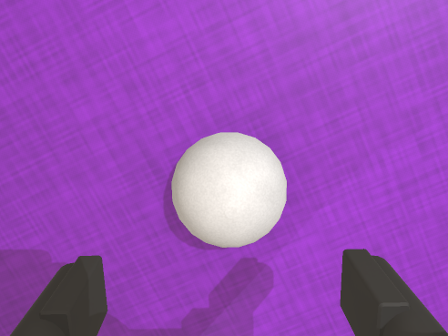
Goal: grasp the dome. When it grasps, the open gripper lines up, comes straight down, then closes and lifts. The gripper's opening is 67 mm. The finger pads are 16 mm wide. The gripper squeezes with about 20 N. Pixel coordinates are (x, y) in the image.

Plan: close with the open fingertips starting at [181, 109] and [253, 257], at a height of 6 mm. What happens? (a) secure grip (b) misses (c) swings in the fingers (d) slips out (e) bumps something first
a
